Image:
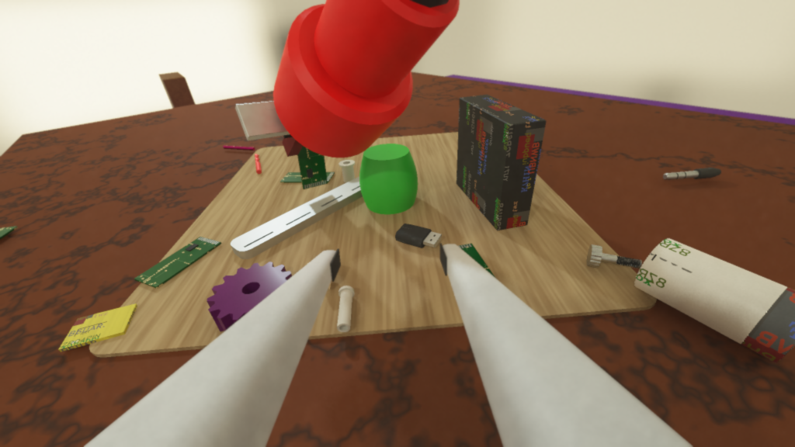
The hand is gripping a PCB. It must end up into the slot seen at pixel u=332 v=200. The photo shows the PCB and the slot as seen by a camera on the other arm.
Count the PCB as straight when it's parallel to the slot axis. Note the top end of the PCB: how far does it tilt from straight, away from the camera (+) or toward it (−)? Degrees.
5°
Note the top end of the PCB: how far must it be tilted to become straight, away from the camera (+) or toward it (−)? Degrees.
-5°
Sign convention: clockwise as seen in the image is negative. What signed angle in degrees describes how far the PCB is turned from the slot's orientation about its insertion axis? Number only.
-13
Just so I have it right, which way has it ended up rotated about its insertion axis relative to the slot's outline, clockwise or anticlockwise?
Clockwise
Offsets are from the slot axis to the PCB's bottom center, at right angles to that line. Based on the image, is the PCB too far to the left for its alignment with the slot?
Yes
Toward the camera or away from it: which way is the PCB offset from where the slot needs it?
Away
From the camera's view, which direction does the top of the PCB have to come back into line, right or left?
Left
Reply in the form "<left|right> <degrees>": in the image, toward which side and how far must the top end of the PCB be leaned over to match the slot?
left 4
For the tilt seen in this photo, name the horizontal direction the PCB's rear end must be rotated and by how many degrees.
Left, 4°
